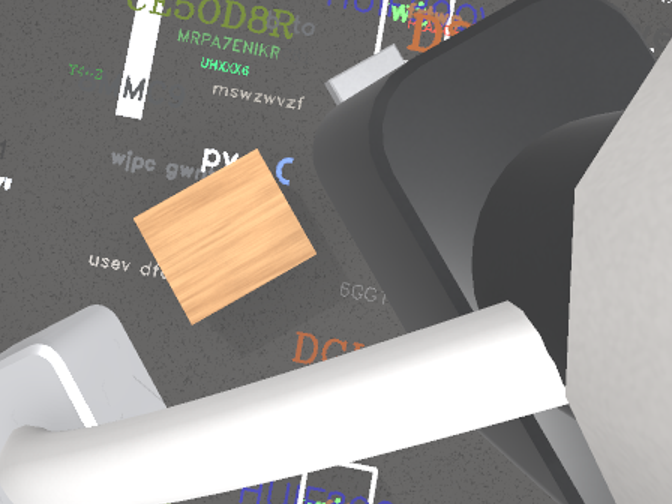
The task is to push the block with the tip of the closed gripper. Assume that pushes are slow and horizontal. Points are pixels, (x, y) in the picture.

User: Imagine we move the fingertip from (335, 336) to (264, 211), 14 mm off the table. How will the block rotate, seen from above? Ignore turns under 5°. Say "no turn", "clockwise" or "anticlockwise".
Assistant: anticlockwise
